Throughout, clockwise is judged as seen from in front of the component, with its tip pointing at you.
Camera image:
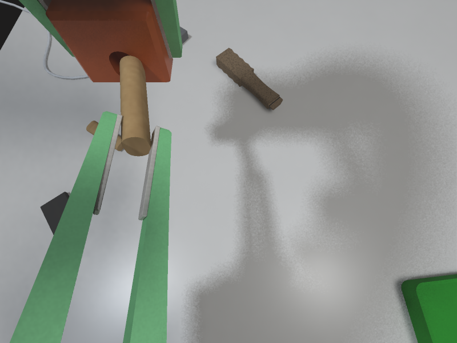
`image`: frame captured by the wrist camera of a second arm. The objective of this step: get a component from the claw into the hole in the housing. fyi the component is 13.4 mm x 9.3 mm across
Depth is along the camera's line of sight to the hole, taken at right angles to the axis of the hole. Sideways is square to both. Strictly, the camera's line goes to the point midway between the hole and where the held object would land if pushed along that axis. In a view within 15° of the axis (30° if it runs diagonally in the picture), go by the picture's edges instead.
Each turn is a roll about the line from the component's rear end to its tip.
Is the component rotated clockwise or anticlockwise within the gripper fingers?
clockwise
